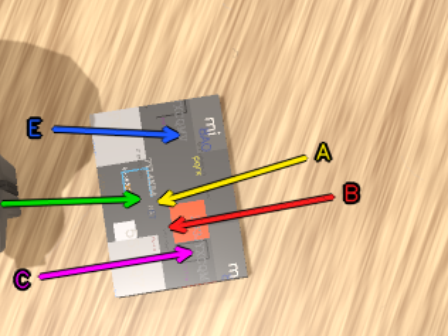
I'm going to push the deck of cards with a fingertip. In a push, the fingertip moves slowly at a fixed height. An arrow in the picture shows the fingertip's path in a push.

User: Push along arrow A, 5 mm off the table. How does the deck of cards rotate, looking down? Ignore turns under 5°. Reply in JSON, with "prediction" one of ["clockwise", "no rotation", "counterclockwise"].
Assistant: {"prediction": "no rotation"}
